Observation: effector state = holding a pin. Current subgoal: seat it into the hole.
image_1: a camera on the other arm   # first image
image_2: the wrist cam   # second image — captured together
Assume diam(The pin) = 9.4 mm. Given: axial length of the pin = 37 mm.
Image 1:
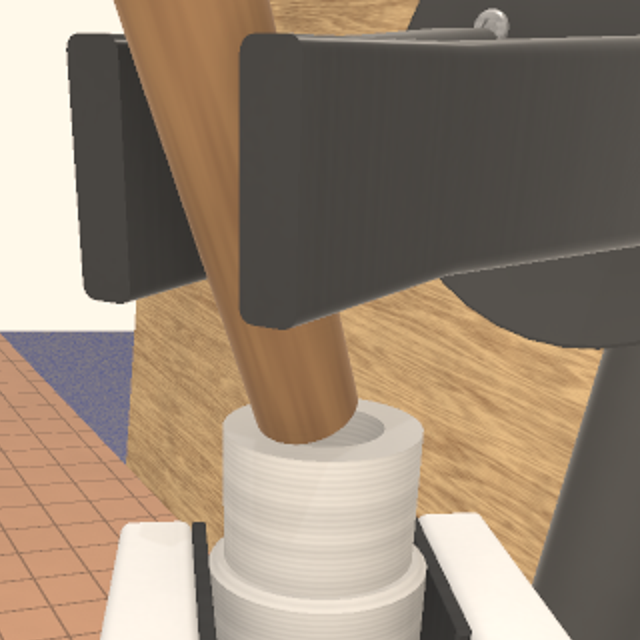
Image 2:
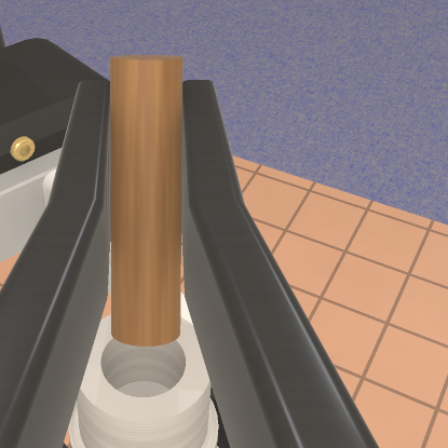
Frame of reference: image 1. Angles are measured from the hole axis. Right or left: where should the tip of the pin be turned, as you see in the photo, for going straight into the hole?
left
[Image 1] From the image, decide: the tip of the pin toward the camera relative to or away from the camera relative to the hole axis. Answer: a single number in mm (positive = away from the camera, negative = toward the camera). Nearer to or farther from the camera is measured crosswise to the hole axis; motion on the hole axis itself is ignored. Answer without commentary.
-2.3
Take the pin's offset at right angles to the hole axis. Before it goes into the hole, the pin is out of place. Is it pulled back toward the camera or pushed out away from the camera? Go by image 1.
Pulled back
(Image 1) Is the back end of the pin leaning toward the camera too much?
Yes
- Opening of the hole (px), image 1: (322, 425)
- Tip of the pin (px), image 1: (306, 406)
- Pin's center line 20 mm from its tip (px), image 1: (250, 209)
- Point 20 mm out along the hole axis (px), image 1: (332, 195)
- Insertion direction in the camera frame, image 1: [-0.01, 0.89, 0.46]
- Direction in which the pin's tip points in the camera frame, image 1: [0.24, 0.60, 0.77]
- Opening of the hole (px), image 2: (143, 361)
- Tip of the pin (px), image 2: (145, 332)
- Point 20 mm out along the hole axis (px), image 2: (143, 255)
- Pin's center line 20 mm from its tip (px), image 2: (146, 187)
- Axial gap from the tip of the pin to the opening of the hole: 2.5 mm
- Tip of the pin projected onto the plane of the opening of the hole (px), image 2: (145, 344)
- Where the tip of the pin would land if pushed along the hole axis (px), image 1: (305, 433)
